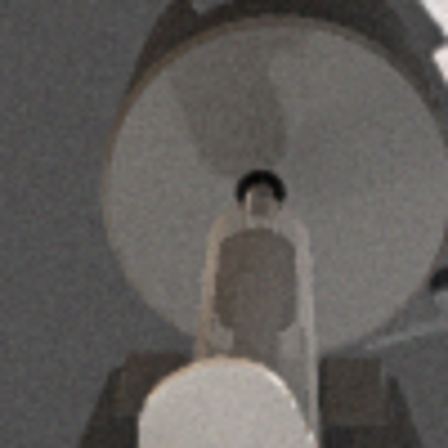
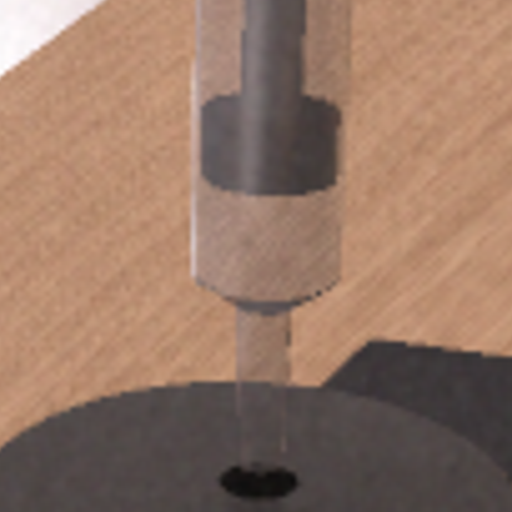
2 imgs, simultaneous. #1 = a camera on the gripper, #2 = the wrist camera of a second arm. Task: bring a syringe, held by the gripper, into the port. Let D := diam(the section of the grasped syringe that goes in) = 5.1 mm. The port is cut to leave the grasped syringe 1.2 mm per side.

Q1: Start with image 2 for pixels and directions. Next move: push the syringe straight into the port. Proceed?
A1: Yes. It's lined up and straight, so slide it straight in.
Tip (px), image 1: (260, 197)
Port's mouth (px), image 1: (260, 193)
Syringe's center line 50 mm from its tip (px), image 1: (255, 350)
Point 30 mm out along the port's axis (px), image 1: (257, 273)
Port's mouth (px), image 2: (258, 481)
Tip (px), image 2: (259, 463)
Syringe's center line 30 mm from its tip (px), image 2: (269, 150)
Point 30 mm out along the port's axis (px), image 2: (269, 171)
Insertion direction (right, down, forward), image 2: [-0.03, 0.96, 0.29]
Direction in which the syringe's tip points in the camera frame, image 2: [-0.03, 0.96, 0.29]
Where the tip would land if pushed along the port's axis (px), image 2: (258, 481)
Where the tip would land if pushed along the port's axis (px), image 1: (260, 193)
